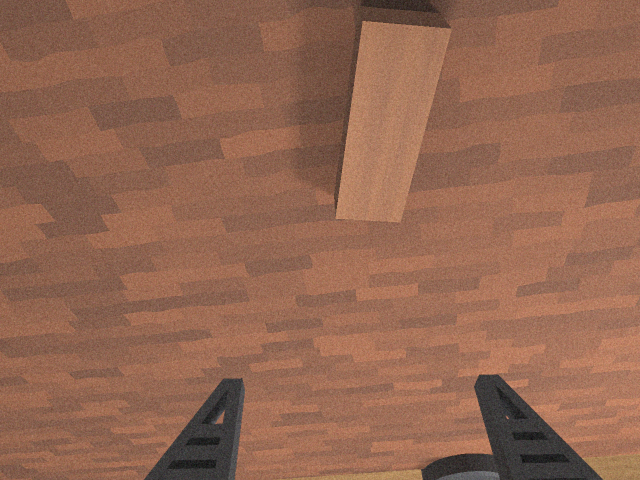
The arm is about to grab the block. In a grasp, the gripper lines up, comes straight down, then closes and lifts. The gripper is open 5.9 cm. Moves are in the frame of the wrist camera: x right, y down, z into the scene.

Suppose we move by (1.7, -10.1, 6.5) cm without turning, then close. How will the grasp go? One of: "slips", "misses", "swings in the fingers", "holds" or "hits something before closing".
holds
